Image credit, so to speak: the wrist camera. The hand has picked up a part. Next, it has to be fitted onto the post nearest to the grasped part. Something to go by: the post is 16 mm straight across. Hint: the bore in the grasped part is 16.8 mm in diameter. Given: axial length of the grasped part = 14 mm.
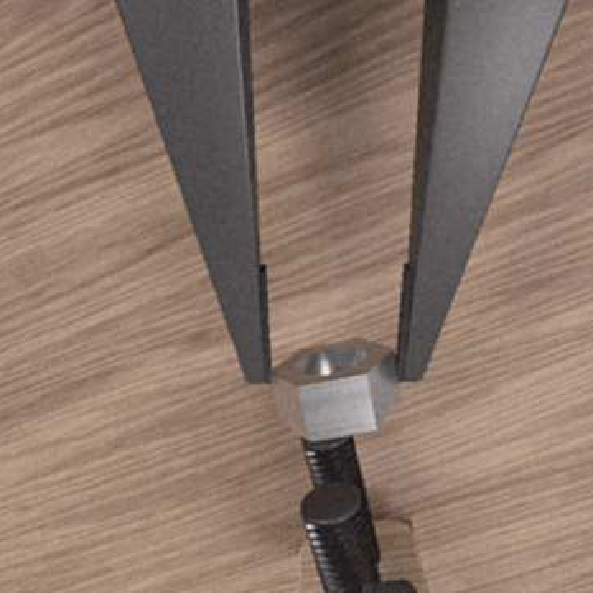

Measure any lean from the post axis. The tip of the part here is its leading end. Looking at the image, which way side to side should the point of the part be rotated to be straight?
Right
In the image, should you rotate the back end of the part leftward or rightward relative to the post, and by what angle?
Leftward, 2°
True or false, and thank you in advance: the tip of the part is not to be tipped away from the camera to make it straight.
False
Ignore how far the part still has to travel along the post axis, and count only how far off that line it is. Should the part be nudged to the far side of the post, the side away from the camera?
No
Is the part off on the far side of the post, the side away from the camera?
Yes
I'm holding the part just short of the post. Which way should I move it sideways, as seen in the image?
Left.
